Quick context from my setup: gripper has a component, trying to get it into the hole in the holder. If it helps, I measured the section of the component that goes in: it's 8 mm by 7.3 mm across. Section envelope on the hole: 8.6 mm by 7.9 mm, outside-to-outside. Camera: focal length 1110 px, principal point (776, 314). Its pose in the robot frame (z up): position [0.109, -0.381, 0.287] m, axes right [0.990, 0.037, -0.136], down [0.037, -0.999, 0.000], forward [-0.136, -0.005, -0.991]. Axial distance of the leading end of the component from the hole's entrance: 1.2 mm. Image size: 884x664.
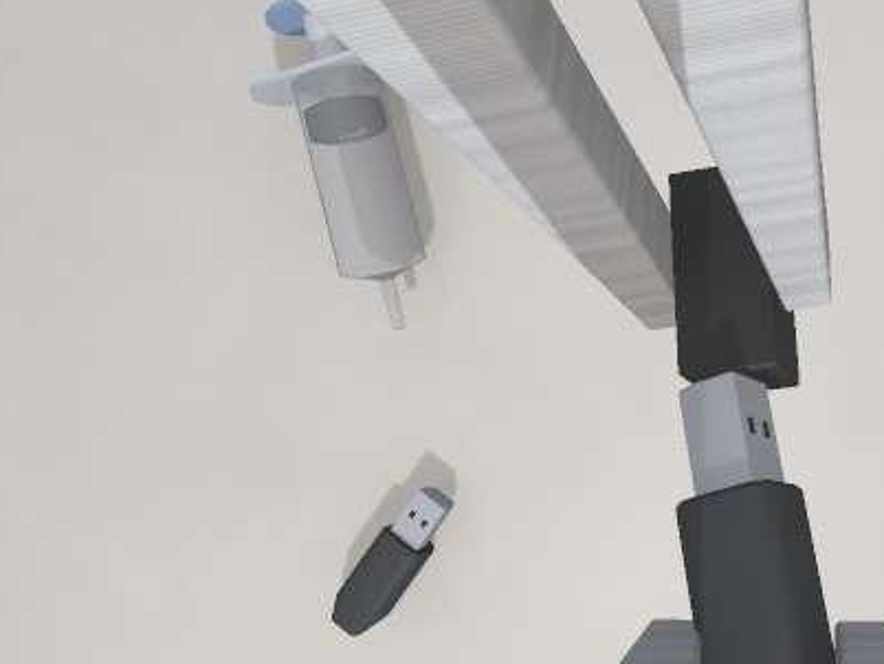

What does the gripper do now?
Swing the component's rear end 6 degrees left and 2 degrees away from the camera, pivoting on its tip. Turn it 12 degrees clockwise, as seen from its rear end. Shift the component 2.4 mm right and 4.4 mm away from the camera. Then guide it straight in.
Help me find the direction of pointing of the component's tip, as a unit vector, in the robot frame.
[-0.26, 0.92, -0.29]
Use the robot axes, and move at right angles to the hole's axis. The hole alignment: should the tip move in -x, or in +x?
+x
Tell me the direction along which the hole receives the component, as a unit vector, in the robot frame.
[-0.15, 0.95, -0.27]
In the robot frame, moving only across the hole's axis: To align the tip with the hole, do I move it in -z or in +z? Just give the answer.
-z
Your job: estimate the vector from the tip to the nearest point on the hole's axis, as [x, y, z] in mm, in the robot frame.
[1.7, -1.1, -4.6]
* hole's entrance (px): (741, 382)
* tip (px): (719, 385)
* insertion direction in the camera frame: [-0.07, -0.96, 0.29]
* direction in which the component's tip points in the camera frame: [-0.18, -0.93, 0.32]
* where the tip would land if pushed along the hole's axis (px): (719, 374)
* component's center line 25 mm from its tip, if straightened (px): (733, 625)
